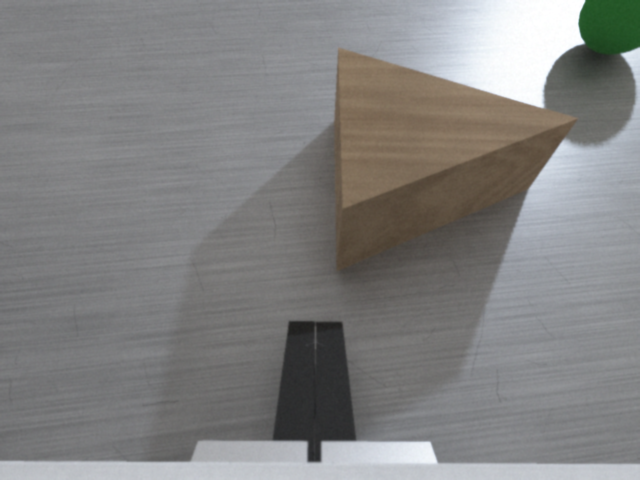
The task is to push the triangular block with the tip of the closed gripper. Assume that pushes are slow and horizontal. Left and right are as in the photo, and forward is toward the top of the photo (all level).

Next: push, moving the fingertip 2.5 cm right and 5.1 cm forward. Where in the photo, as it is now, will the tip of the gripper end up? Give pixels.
(388, 199)

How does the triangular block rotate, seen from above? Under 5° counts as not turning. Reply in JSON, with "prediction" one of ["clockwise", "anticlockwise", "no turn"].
{"prediction": "clockwise"}
